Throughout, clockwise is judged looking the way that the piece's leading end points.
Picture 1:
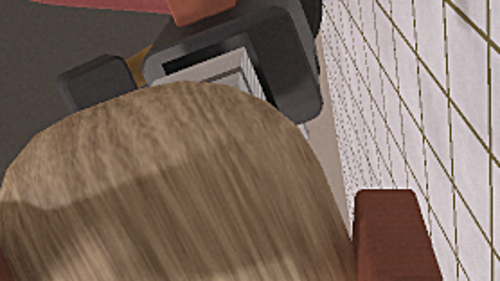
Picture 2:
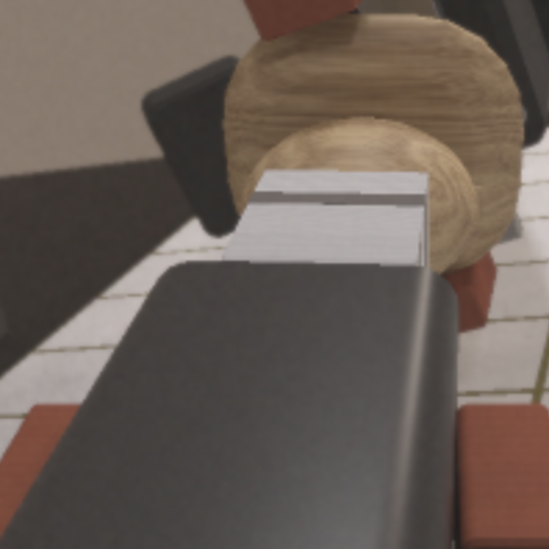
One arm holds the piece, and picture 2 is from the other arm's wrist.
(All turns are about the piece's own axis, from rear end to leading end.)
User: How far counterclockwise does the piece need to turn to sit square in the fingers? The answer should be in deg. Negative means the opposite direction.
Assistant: -21
